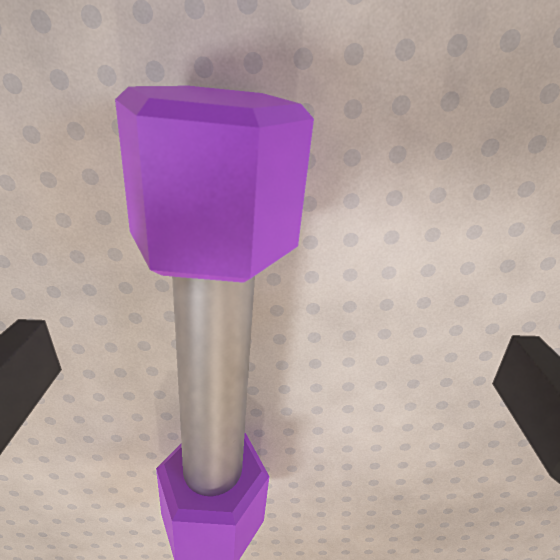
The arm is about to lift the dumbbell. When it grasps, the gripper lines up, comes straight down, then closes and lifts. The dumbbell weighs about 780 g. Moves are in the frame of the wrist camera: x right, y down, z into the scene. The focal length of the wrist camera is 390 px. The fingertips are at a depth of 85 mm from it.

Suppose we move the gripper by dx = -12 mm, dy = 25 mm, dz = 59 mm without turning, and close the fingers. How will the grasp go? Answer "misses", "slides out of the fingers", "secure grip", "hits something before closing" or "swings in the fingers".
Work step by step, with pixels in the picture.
Open fingertips: [114, 387] and [379, 395]
Their height above the table: 16 mm
Way in: clear.
The fingers overlap it by 16 mm from their tips.
Width at the pads: 24 mm
Once gripped, the pads press on it head-on.
Weight: about 780 g
Center of mass: [213, 378], 10 mm horizontally from the middle of where it's gripped
The pads can hold that.
Answer: secure grip

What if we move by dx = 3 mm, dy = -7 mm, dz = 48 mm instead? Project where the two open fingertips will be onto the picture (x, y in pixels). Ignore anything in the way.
[145, 302] and [431, 311]
